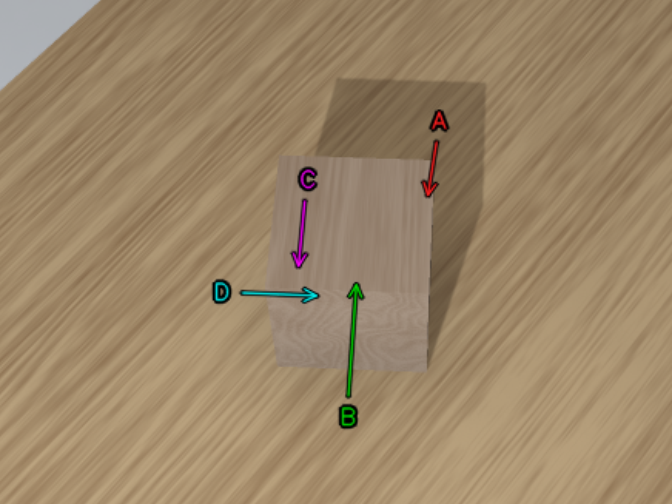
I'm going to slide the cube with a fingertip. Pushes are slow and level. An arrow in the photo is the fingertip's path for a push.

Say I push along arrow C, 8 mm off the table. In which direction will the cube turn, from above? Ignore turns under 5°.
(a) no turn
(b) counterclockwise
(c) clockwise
b
